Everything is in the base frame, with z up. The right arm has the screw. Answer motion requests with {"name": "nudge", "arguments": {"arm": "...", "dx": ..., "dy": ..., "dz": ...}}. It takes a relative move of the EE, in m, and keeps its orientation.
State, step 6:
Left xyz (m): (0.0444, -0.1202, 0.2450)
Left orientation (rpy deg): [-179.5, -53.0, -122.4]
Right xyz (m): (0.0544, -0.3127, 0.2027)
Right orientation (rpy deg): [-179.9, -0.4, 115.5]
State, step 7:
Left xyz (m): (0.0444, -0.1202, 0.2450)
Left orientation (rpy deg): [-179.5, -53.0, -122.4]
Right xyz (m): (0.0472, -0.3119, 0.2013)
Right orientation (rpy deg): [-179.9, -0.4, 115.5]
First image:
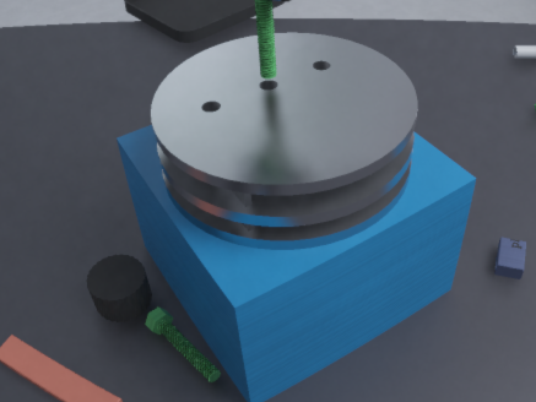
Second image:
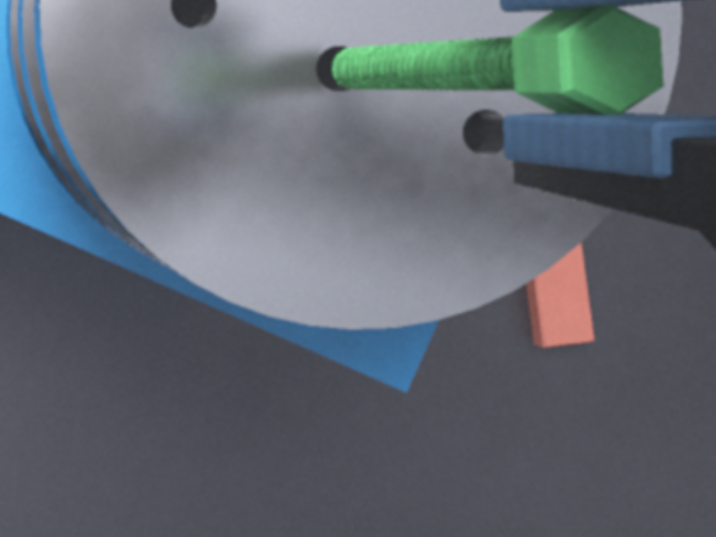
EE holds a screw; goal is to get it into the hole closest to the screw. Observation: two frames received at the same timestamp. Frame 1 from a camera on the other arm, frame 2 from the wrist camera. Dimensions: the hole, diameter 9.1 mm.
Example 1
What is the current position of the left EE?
(0.0444, -0.1202, 0.2450)
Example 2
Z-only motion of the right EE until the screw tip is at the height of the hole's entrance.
{"name": "nudge", "arguments": {"arm": "right", "dx": 0.0000, "dy": 0.0000, "dz": -0.0052}}
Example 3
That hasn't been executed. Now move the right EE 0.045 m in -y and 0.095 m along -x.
{"name": "nudge", "arguments": {"arm": "right", "dx": -0.0950, "dy": -0.0450, "dz": 0.0000}}
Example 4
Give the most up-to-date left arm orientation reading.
[-179.5, -53.0, -122.4]
